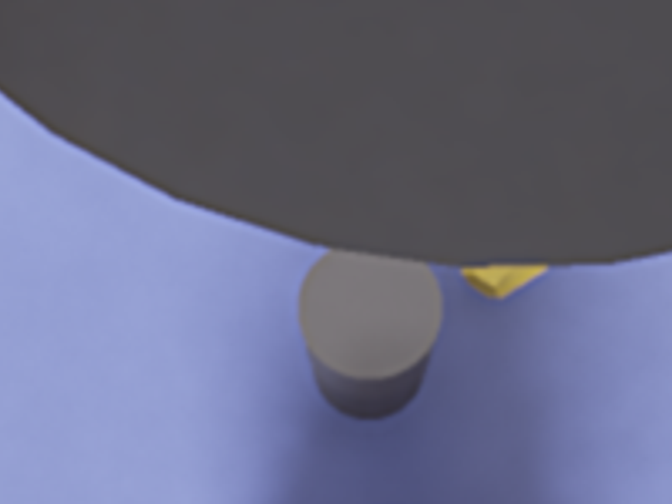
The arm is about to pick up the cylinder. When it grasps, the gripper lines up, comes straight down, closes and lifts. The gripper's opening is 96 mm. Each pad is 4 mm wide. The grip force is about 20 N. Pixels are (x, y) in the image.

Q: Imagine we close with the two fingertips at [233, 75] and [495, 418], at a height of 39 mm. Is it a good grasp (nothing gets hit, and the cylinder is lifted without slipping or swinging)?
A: No
